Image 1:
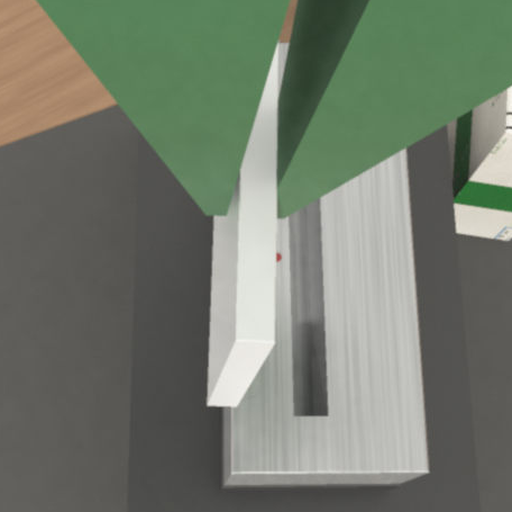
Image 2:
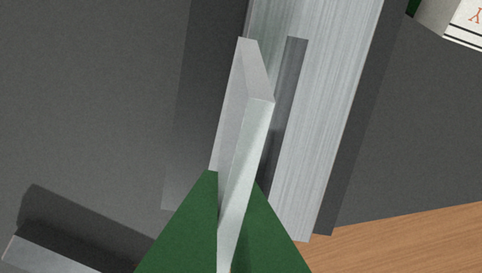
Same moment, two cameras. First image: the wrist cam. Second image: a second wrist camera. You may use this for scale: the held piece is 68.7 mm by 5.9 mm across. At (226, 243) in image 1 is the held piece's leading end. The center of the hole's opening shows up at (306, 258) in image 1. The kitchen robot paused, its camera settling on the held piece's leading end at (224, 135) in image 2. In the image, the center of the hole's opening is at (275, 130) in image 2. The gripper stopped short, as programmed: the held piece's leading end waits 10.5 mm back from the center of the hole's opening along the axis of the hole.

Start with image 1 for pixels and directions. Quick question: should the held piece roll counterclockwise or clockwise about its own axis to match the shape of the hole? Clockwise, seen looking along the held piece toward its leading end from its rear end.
counterclockwise
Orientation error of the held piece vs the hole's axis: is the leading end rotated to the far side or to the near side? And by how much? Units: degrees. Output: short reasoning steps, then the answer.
Leading end at (226, 243)
50 mm back along its center line: (255, 148)
If it were straight, that would be at (244, 152)
The difference has a component of 7.1 px to the far side
At about 5.5 px/mm, that's 7.1 / 5.5 = 1.3 mm
Its rear end leans asin(1.3 / 50) = 1° that way, so its leading end points to the near side
So: 1 deg to the near side
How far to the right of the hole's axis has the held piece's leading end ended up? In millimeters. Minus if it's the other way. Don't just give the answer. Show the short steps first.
Leading end at (226, 243), hole at (306, 258)
Gap along the axis ≈ 10.5 mm
Pushed straight in, it lands at (224, 258)
Its miss has a component of 77.9 px left
Scale that way ≈ 4.47 px/mm
Offset = 77.9 / 4.47 = 17.4 mm
So: -17.4
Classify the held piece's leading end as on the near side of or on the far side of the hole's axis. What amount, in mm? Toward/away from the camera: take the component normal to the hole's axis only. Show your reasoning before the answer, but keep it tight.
Image 1: leading end at (226, 243), hole at (306, 258)
Image 2: leading end at (224, 135), hole at (275, 130)
Let g be the gap along the axis, d the offset away from image 1's camera, and s the offset to the right in image 1
s ≈ -17.4 mm
In image 1 it looks -4.2 mm out along the axis: 0.32 g + 0.94 d + 0.11 s = -4.2
In image 2 it looks -1.3 mm out along the axis: 0.42 g - 0.71 d + 0.57 s = -1.3
Solving: g = 10.4 mm, d = -6.0 mm
So: 6.0 mm to the near side
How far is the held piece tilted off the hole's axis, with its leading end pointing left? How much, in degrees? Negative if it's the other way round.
2
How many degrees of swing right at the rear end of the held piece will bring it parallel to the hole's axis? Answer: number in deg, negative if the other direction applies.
-2
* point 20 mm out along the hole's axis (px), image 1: (318, 229)
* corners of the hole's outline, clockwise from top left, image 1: (285, 115), (317, 116), (328, 416), (293, 416)
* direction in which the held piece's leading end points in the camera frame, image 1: [-0.13, 0.36, 0.92]
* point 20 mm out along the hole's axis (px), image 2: (279, 155)
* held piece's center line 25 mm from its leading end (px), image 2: (225, 169)
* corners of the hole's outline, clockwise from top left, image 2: (287, 35), (308, 39), (264, 211), (246, 208)
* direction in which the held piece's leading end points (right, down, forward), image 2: [-0.04, -0.41, 0.91]
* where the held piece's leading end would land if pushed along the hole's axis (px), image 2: (225, 122)
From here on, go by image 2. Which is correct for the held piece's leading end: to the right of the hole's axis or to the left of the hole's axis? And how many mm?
17.9 mm left
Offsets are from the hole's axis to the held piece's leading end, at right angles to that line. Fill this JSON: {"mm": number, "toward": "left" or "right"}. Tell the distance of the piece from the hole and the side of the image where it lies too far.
{"mm": 17.9, "toward": "left"}
